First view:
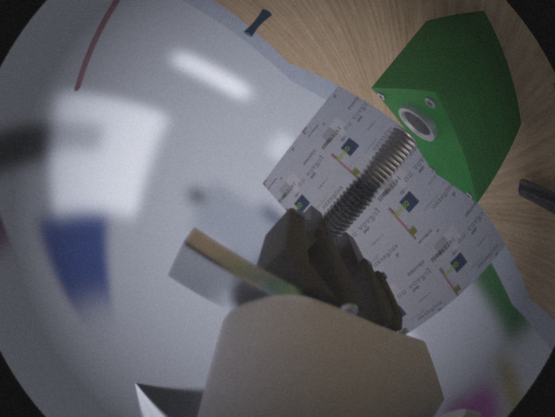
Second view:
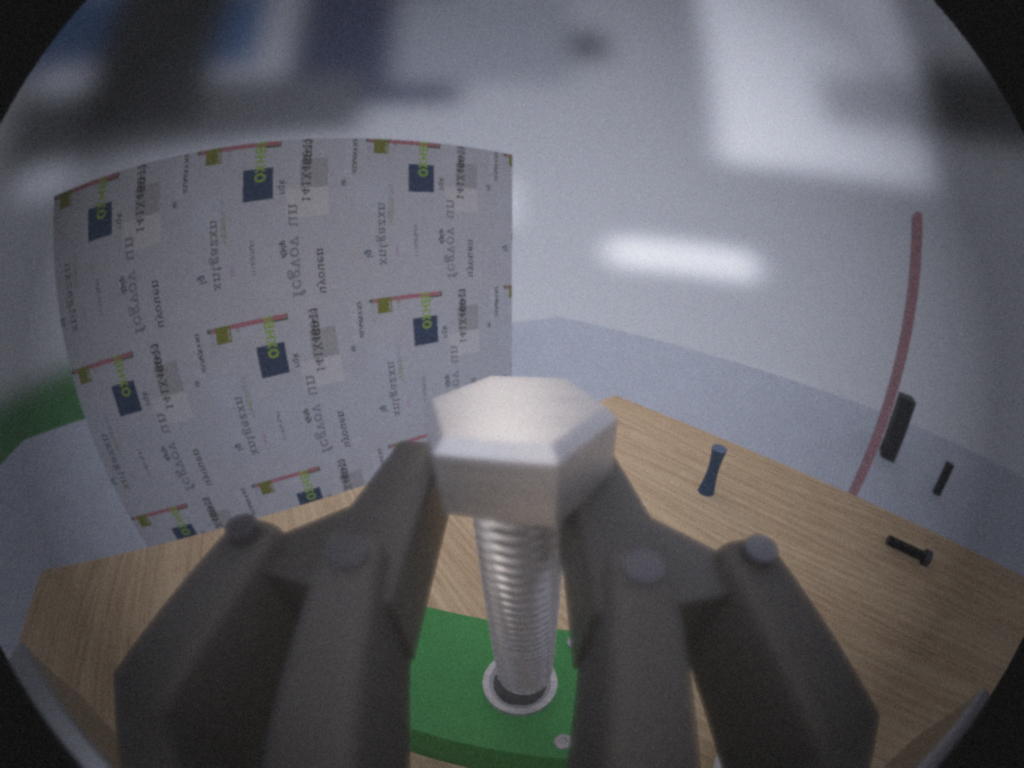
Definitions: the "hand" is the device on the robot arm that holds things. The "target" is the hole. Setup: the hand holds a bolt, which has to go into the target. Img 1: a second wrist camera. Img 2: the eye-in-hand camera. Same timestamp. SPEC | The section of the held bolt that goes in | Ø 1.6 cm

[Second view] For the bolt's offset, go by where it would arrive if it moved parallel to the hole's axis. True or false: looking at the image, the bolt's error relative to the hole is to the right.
True
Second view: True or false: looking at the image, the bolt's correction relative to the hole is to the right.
False
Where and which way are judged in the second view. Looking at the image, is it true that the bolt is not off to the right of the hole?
No
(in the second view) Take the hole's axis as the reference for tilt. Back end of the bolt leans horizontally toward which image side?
Left
